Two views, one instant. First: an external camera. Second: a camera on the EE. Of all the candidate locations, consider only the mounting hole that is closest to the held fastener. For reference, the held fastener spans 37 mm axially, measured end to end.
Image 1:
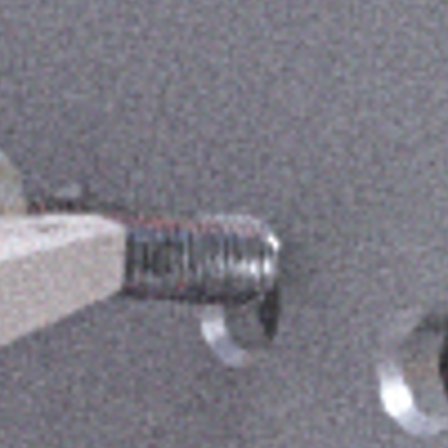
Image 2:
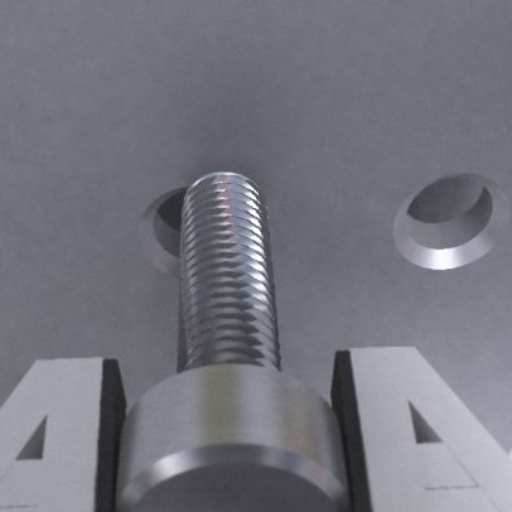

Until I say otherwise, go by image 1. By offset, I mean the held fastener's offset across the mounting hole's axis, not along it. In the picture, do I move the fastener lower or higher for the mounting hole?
Move it lower in the picture.

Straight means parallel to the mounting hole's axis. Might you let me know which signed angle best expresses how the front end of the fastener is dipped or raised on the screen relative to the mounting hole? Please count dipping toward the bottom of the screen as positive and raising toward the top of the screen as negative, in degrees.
+5°

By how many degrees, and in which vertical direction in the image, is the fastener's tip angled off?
5° down

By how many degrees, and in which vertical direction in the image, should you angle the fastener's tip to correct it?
5° up

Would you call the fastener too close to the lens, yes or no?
Yes
